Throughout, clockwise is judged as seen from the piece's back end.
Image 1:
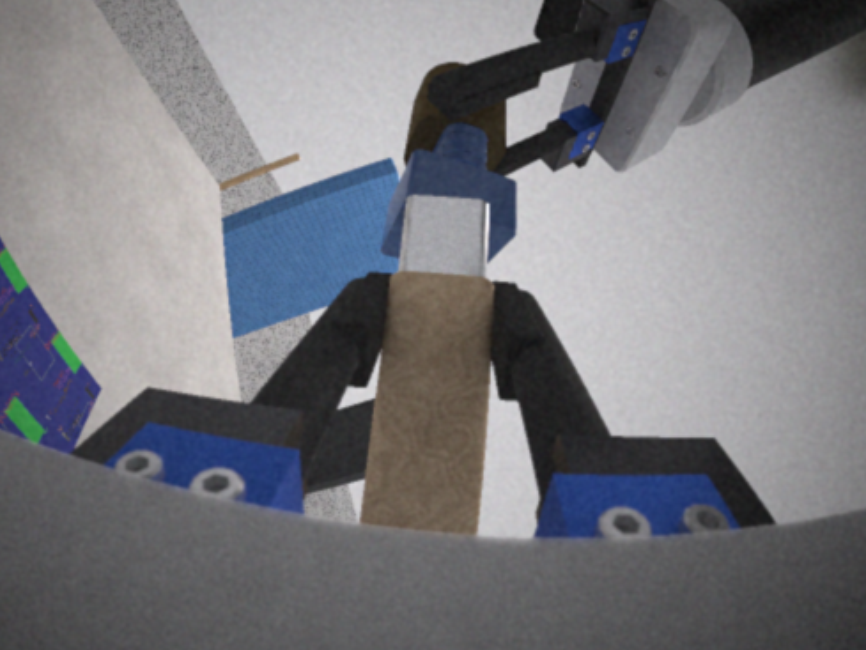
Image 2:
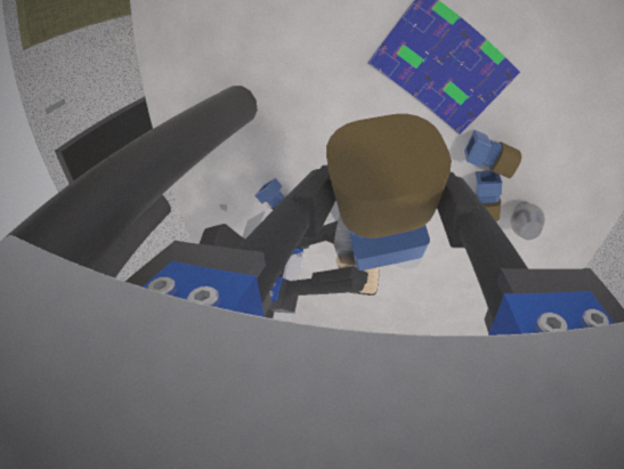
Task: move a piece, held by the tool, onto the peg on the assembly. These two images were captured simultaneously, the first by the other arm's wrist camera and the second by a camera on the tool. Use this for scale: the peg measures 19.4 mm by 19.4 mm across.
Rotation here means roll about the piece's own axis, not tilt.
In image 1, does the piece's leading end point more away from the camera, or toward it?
toward
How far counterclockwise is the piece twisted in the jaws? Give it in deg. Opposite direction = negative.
16
